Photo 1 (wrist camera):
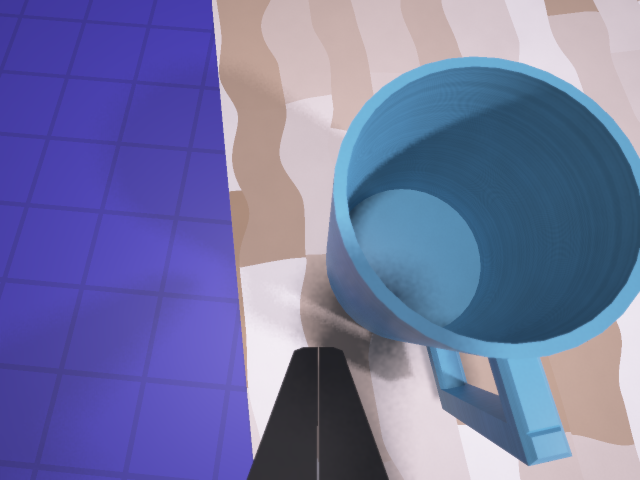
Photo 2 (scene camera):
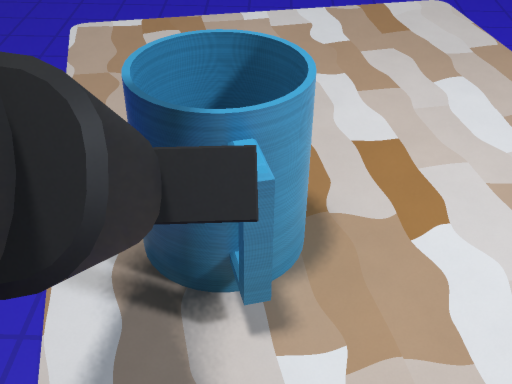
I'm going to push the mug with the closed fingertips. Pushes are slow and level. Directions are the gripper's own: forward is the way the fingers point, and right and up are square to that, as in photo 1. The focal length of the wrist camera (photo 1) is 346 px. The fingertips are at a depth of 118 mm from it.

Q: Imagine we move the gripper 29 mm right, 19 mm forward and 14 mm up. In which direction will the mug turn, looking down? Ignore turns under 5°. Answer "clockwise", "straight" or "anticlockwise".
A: straight

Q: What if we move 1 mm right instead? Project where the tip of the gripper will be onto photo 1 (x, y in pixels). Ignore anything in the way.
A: (320, 350)

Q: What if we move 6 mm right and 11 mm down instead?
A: (336, 367)

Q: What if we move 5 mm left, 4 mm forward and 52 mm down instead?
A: (307, 409)

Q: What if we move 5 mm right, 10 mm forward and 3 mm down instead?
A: (333, 331)

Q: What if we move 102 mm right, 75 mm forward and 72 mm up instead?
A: (587, 69)

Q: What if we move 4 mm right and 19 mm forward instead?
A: (329, 307)
